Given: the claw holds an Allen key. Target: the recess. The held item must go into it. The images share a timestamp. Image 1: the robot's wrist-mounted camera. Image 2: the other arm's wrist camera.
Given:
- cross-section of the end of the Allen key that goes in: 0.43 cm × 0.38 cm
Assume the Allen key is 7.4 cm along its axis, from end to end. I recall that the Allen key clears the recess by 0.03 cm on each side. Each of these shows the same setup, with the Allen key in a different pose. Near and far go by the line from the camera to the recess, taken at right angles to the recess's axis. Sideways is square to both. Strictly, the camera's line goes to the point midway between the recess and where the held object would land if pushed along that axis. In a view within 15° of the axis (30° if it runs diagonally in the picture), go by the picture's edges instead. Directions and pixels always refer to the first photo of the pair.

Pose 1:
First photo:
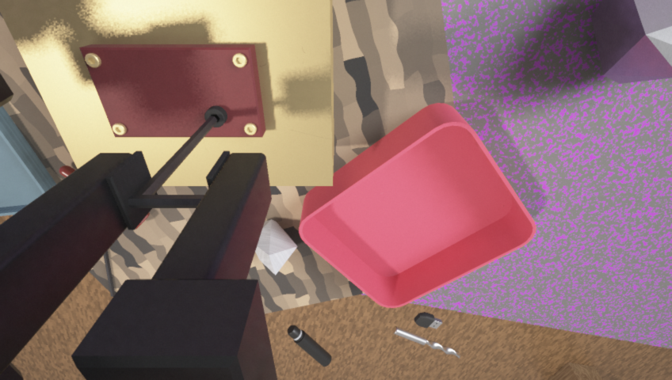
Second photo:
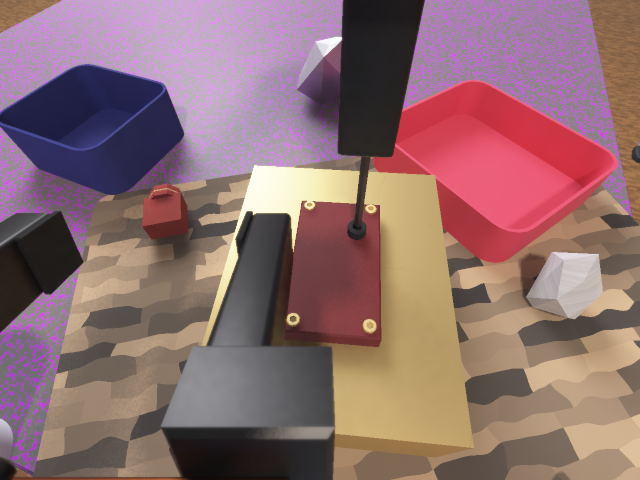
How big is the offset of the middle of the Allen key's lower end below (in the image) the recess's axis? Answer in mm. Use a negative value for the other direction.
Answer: 0.0
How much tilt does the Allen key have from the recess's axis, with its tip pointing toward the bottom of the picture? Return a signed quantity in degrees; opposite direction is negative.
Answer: 0
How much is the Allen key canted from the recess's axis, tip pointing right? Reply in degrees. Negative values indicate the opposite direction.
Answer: 0
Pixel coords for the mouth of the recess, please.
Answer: (214, 118)
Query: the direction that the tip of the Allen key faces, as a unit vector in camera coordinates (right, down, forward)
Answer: [0.00, -0.53, 0.85]
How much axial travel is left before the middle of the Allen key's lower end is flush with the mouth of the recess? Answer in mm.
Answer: 1.7 mm

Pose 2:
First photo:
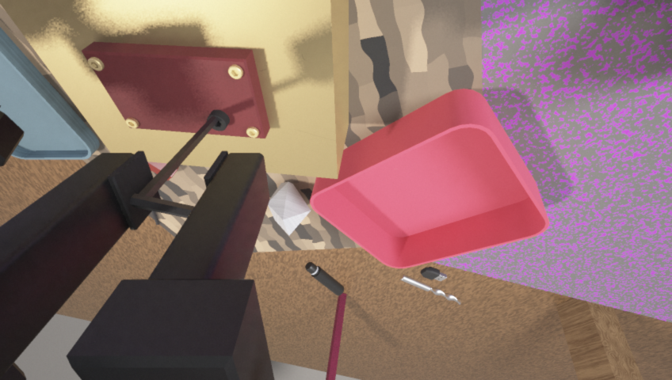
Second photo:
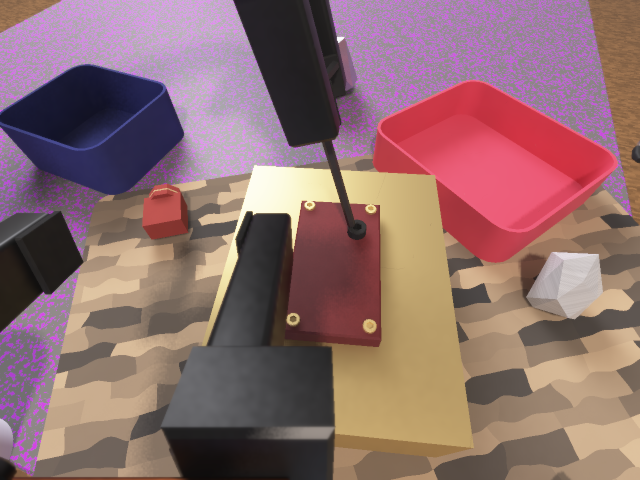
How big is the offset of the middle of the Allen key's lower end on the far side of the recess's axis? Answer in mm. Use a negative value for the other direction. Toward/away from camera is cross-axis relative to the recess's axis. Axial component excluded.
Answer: -2.4
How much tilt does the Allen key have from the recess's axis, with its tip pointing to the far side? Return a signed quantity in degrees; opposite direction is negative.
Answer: 18
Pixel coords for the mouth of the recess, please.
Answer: (216, 123)
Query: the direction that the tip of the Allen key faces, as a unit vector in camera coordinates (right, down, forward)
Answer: [0.00, -0.53, 0.85]
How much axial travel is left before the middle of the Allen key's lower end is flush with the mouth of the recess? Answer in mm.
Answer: 0.7 mm

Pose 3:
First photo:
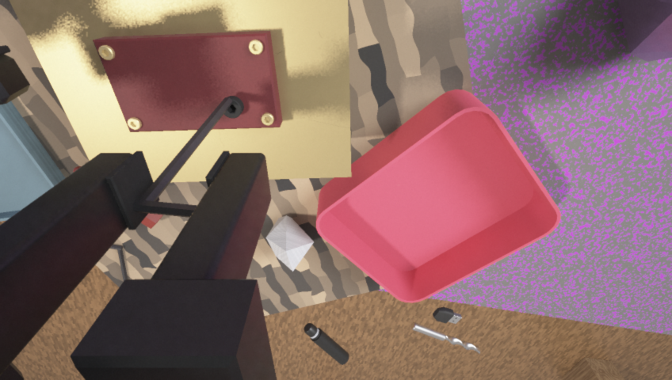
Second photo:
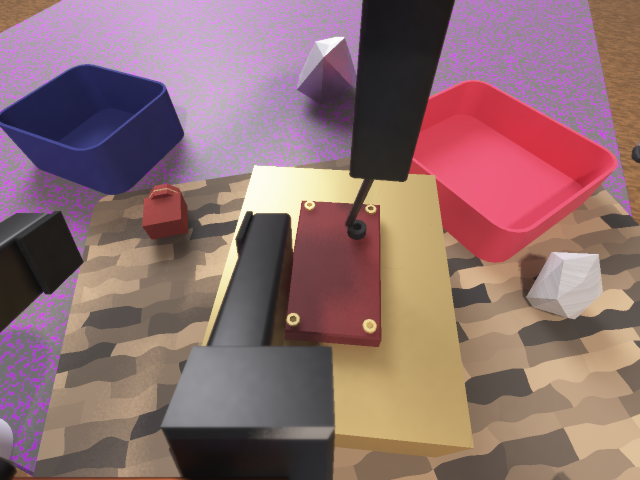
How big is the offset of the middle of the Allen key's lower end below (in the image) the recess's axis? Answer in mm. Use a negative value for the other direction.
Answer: -4.6
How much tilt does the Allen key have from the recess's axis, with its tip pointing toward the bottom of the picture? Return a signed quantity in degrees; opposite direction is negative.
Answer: -10
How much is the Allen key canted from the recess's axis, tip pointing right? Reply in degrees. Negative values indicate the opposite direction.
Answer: 8
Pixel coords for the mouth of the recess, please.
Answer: (230, 109)
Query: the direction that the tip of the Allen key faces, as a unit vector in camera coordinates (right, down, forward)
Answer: [0.14, -0.67, 0.73]
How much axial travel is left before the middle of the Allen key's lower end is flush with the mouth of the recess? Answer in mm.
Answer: 1.2 mm

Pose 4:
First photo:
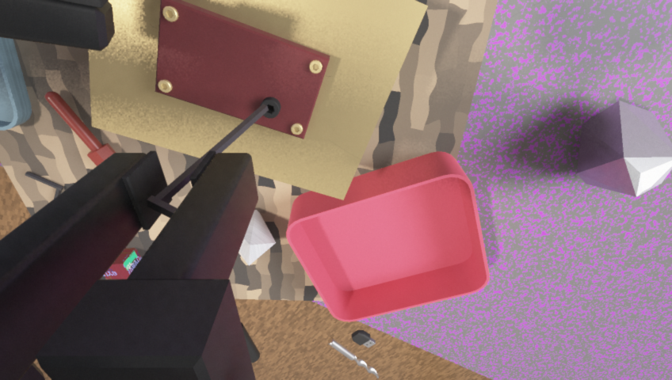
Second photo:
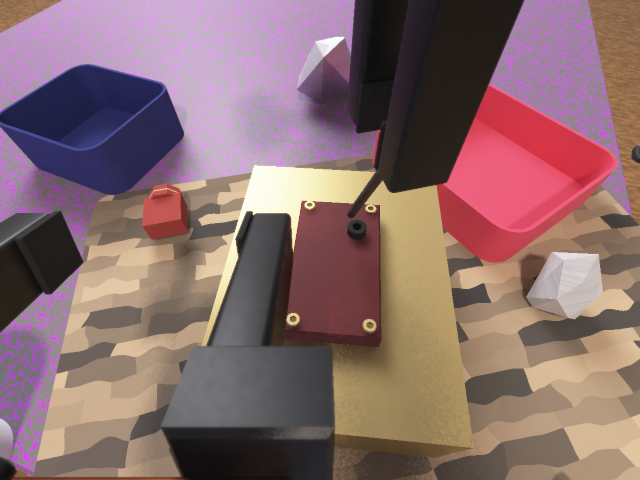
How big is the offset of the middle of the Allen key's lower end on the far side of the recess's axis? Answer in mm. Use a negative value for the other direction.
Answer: -3.7
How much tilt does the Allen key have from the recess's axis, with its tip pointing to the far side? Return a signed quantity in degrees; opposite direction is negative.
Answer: -18
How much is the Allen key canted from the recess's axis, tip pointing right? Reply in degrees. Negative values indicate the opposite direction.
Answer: 11
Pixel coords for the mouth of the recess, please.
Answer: (269, 109)
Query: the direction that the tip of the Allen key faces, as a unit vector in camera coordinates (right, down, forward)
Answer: [0.33, -0.61, 0.73]
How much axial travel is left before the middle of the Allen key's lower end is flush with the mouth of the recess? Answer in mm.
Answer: 10.8 mm

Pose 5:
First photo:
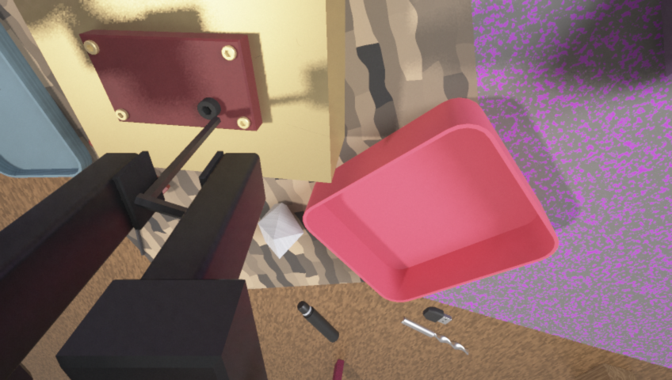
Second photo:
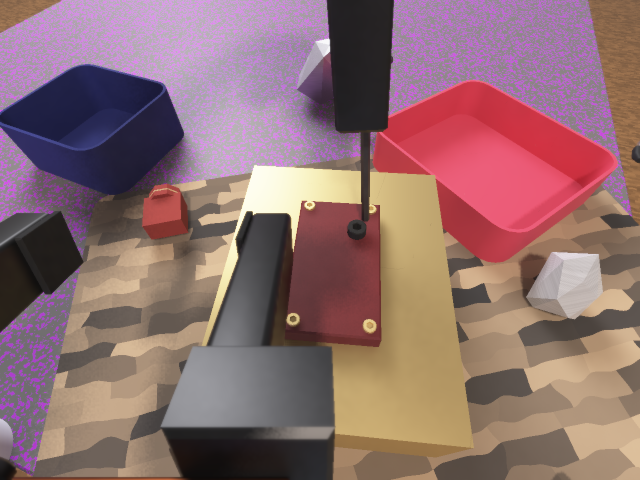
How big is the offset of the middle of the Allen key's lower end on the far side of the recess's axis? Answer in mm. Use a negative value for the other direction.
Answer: -0.9
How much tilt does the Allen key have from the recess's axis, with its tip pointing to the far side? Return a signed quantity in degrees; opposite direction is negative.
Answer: 10
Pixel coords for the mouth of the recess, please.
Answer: (206, 111)
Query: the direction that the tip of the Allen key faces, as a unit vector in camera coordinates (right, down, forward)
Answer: [0.00, -0.53, 0.85]
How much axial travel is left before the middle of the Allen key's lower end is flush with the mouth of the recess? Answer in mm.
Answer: 0.5 mm
